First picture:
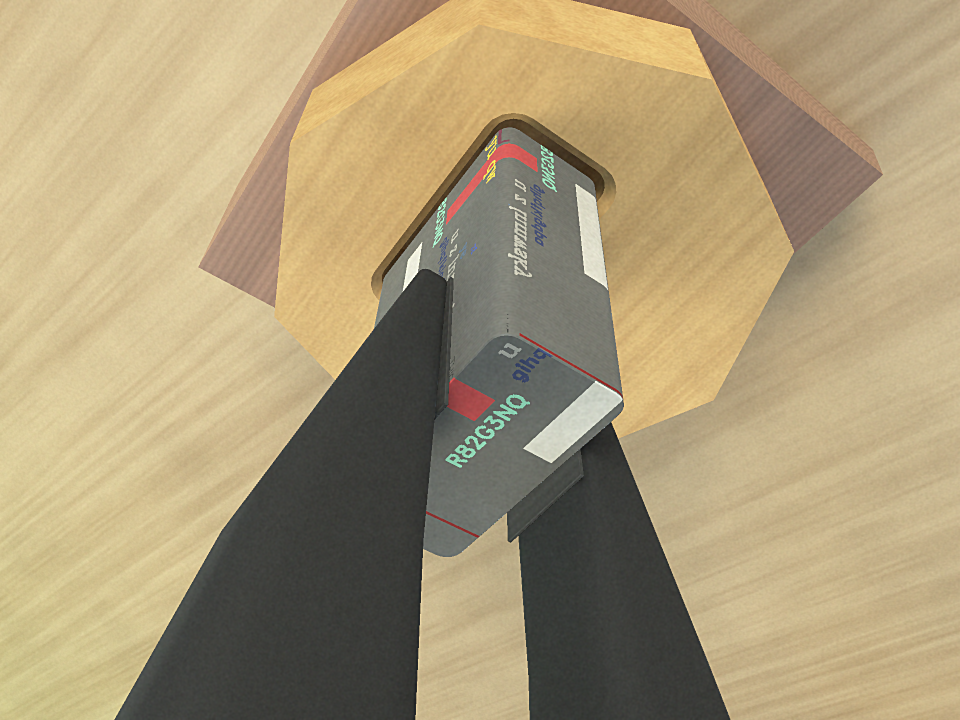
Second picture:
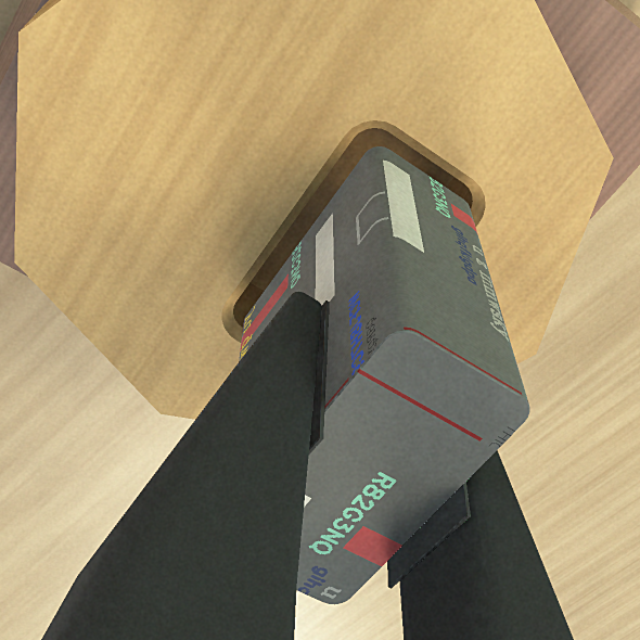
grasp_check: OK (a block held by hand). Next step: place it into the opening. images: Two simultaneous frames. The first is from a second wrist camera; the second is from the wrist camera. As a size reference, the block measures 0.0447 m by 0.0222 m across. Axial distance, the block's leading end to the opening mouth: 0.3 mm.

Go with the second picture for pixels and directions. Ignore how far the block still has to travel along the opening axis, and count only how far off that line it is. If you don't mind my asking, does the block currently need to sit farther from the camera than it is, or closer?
closer
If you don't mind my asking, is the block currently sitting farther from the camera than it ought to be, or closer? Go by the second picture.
farther
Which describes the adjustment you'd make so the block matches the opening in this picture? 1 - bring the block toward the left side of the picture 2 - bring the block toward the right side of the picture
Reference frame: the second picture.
1
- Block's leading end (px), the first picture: (484, 237)
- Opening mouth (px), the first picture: (488, 241)
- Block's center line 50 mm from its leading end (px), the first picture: (475, 413)
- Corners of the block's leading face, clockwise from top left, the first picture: (505, 120), (601, 185), (466, 334), (378, 284)
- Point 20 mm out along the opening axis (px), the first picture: (485, 300)
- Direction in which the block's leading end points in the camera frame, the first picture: [0.03, -0.65, 0.76]
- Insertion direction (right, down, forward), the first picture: [0.03, -0.64, 0.76]
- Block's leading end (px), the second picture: (353, 269)
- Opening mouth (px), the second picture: (349, 264)
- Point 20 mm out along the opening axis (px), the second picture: (351, 321)
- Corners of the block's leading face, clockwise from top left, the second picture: (374, 139), (477, 208), (334, 380), (237, 327)
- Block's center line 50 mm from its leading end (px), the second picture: (363, 438)
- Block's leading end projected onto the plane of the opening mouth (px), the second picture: (353, 268)
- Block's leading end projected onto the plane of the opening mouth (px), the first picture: (484, 236)
